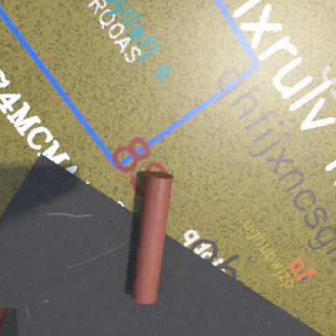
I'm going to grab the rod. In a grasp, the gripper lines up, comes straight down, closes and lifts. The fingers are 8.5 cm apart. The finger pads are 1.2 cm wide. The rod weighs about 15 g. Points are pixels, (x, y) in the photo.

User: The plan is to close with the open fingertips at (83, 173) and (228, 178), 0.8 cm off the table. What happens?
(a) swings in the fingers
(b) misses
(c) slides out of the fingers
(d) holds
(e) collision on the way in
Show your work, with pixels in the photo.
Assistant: Way in: clear.
The fingers overlap it by 0.9 cm from their tips.
Width at the pads: 1.5 cm
Once gripped, the pads press on it about 5° from head-on.
Weight: about 15 g
Center of mass: (151, 239), 3.9 cm horizontally from the middle of where it's gripped
The pads can hold that.
Answer: d
